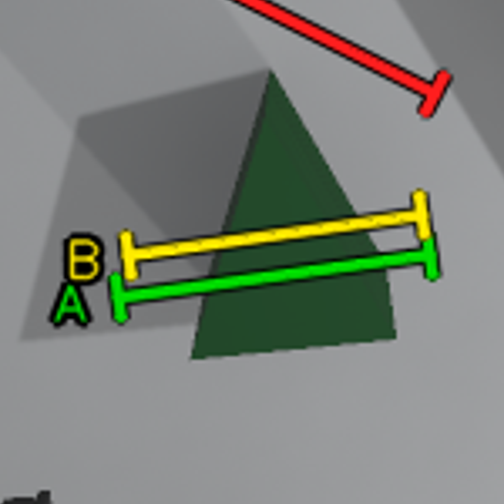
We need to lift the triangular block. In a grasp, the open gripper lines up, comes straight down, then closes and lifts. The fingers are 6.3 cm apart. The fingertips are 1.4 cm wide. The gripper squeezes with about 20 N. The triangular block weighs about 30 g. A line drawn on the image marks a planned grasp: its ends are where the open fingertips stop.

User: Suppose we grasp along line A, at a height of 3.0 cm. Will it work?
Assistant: Yes.
